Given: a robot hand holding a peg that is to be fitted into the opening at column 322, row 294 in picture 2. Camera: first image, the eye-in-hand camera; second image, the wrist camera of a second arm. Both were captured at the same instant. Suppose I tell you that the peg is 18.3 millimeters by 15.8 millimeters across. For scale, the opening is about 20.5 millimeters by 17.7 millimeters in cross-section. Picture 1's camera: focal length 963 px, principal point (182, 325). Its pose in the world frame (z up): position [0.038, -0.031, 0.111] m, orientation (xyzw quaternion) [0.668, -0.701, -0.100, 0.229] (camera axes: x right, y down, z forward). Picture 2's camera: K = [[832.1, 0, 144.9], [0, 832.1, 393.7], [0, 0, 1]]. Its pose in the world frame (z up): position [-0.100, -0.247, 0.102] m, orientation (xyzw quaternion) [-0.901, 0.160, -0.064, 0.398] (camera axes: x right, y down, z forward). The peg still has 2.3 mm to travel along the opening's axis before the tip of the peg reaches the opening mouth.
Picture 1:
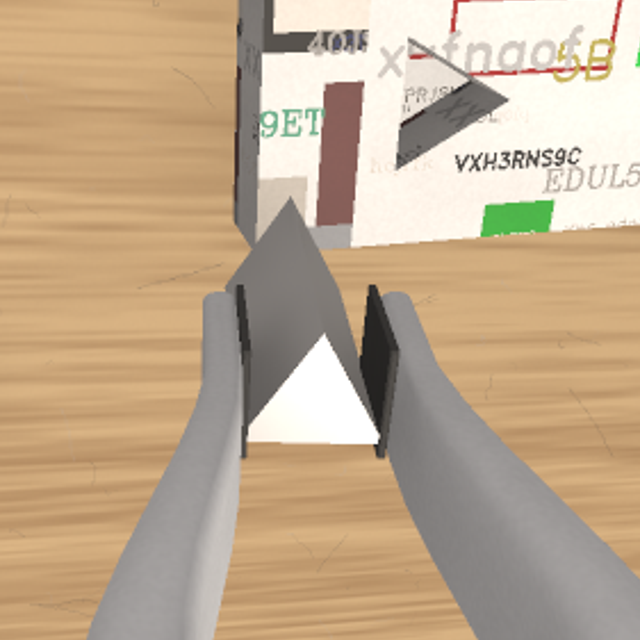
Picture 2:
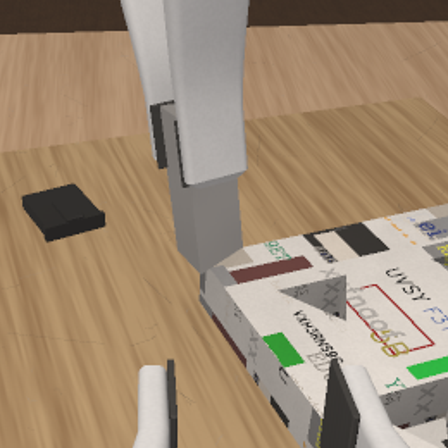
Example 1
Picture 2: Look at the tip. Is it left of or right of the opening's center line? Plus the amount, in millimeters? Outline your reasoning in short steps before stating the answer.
Tip at (206, 257), opening at (322, 294)
Gap along the axis ≈ 2.3 mm
Pushed straight in, it lands at (206, 264)
Its miss has a component of 118.6 px left
Scale that way ≈ 3.81 px/mm
Offset = 118.6 / 3.81 = 31.1 mm
So: 31.1 mm left
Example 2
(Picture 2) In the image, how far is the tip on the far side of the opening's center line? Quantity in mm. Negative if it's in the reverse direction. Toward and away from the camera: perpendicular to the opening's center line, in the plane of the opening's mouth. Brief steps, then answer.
Picture 2: tip at (206, 257), opening at (322, 294)
Picture 1: tip at (285, 258), opening at (438, 104)
Let g be the gap along the axis, d the offset away from picture 2's camera, and s the offset to the right in picture 2
s ≈ -31.1 mm
In picture 2 it looks 5.9 mm out along the axis: 0.82 g + 0.57 d + 0.05 s = 5.9
In picture 1 it looks -7.4 mm out along the axis: 0.48 g - 0.88 d = -7.4
Solving: g = 2.4 mm, d = 9.7 mm
So: +9.7
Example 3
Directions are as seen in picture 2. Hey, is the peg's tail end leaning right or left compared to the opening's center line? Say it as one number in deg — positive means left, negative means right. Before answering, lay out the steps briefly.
Tip at (206, 257)
10 mm back along its center line: (203, 222)
If it were straight, that would be at (208, 224)
The difference has a component of 5.8 px left
At about 3.81 px/mm, that's 5.8 / 3.81 = 1.5 mm
Its tail end leans asin(1.5 / 10) = 9° that way, so its tip points right
So: +9
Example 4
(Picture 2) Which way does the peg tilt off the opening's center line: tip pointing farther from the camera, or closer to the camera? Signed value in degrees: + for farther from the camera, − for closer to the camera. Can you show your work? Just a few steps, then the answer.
Tip at (206, 257)
10 mm back along its center line: (203, 222)
If it were straight, that would be at (208, 224)
The difference has a component of 2.6 px farther from the camera
At about 2.02 px/mm, that's 2.6 / 2.02 = 1.3 mm
Its tail end leans asin(1.3 / 10) = 7° that way, so its tip points closer to the camera
So: -7
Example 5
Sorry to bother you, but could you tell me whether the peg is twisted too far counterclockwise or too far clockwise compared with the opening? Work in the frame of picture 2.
Clockwise
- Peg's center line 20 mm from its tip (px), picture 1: (298, 324)
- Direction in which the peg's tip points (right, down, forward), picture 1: [0.00, -0.52, 0.86]
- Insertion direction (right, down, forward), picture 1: [-0.19, -0.45, 0.88]
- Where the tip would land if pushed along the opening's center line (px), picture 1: (280, 253)
